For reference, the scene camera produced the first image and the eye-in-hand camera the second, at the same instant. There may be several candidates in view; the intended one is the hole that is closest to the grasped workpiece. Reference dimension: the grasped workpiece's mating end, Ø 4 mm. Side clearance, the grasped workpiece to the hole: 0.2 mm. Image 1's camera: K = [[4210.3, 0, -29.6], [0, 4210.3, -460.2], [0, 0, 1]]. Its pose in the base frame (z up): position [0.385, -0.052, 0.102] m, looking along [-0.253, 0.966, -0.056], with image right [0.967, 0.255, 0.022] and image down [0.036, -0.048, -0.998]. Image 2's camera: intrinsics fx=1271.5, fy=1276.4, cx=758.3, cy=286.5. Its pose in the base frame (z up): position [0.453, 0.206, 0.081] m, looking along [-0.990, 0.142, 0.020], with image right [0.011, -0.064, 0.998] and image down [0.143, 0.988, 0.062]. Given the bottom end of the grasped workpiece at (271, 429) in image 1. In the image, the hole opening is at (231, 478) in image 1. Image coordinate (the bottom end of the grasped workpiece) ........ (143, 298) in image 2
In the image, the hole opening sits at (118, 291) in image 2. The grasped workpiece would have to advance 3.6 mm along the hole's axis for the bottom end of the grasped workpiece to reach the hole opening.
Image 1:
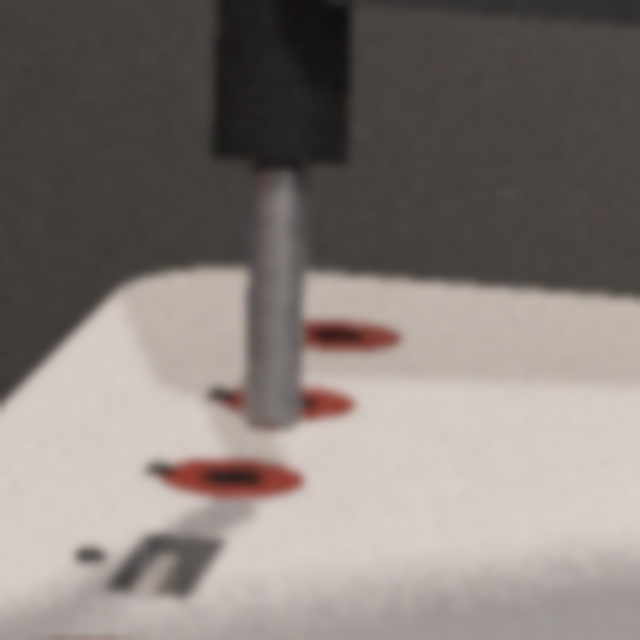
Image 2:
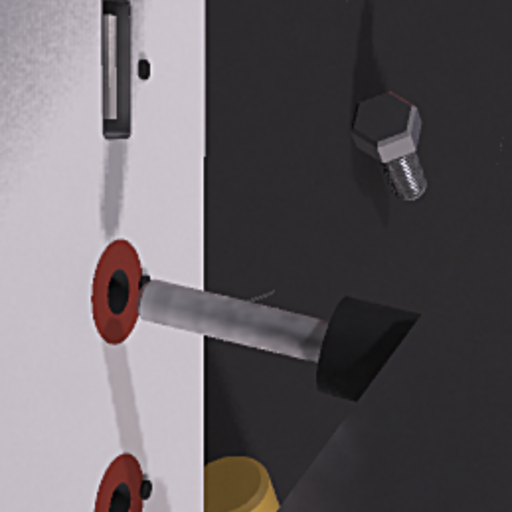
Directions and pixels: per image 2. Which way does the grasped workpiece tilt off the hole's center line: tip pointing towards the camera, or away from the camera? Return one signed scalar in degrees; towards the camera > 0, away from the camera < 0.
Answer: 3.8
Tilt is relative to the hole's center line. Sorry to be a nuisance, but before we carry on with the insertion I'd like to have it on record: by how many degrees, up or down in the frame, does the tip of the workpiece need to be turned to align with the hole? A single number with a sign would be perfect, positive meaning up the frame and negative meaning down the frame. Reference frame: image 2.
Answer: -10.4°
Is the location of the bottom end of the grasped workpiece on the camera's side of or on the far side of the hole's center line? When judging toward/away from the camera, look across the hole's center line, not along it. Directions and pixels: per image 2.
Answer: camera's side
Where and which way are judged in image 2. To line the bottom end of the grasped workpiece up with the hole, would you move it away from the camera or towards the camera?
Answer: away
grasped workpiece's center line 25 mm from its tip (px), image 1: (282, 59)
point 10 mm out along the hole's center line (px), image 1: (235, 333)
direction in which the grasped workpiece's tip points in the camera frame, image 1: [-0.04, 0.99, -0.14]
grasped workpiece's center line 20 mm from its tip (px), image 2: (355, 349)
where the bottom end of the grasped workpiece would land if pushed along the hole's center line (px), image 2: (104, 295)
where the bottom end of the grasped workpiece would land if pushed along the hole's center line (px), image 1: (270, 482)
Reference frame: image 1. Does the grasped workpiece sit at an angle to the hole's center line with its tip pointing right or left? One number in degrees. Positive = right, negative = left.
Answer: -0.2
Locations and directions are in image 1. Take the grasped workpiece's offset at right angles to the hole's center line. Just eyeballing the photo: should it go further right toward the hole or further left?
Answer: It should go further left.
